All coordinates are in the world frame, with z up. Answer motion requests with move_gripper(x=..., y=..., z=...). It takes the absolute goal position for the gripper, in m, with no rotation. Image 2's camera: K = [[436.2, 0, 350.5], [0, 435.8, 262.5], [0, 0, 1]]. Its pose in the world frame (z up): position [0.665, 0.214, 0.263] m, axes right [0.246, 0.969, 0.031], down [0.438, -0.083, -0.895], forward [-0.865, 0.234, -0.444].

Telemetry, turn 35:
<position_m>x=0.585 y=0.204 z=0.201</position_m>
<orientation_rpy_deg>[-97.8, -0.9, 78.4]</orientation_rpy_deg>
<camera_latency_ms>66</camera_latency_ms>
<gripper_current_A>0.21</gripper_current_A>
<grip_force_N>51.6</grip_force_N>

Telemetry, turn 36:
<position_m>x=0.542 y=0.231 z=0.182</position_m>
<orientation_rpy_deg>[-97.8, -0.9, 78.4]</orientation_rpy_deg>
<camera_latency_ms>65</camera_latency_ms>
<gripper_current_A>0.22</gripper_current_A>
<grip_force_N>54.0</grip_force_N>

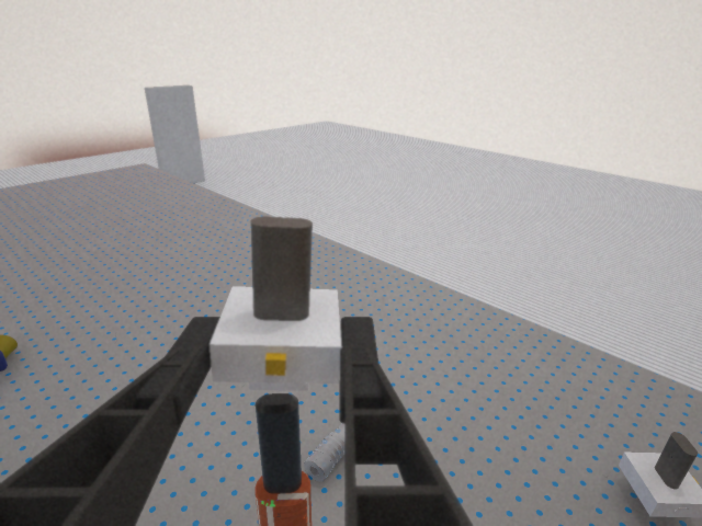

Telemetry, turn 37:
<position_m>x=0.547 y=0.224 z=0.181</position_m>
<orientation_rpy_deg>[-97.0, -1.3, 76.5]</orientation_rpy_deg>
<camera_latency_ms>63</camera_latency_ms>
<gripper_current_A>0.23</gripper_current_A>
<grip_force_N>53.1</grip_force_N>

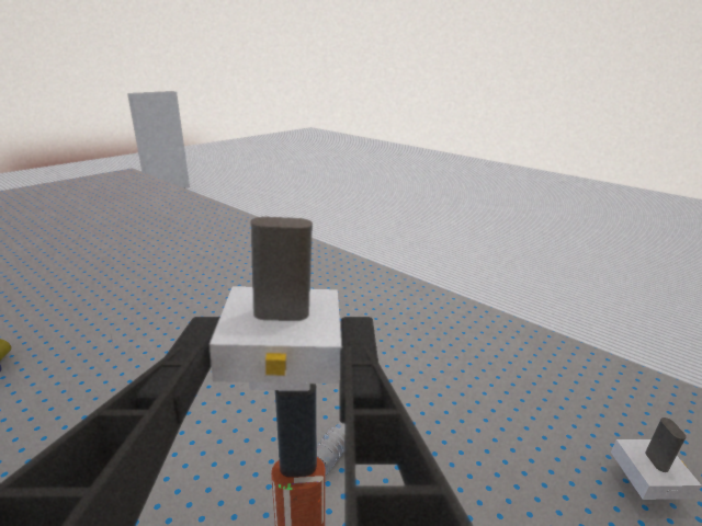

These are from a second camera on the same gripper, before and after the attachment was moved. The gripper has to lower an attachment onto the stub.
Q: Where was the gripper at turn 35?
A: x=0.585 y=0.204 z=0.201
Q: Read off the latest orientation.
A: [-97.0, -1.3, 76.5]
